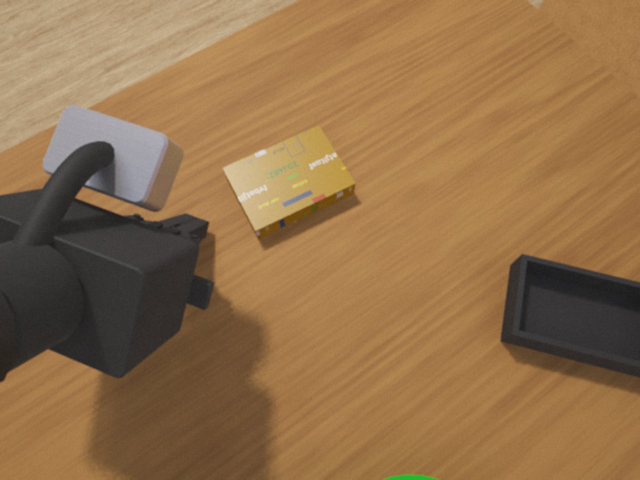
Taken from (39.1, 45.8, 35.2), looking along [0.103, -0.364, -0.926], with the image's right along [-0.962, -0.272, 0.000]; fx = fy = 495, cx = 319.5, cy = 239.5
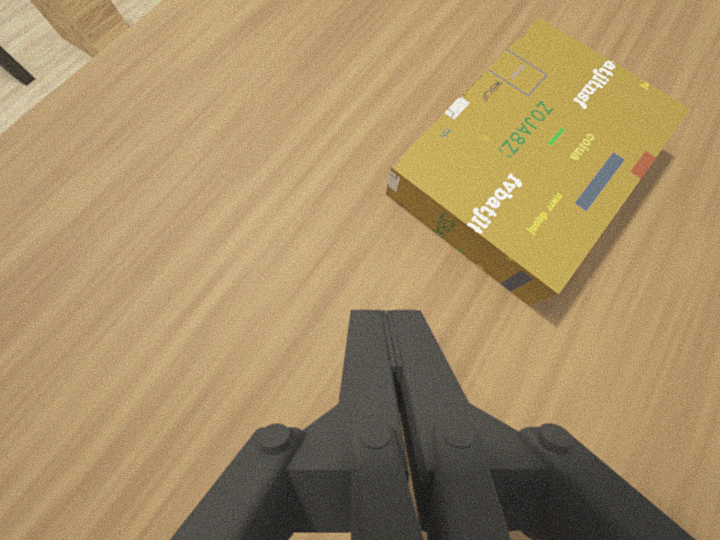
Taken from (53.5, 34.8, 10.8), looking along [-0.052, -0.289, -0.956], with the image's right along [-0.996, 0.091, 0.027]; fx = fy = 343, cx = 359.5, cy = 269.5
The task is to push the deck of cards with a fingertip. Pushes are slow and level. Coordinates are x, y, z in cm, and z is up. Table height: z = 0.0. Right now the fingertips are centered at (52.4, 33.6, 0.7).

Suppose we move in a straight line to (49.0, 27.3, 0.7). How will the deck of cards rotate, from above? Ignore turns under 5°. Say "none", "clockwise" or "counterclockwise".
clockwise
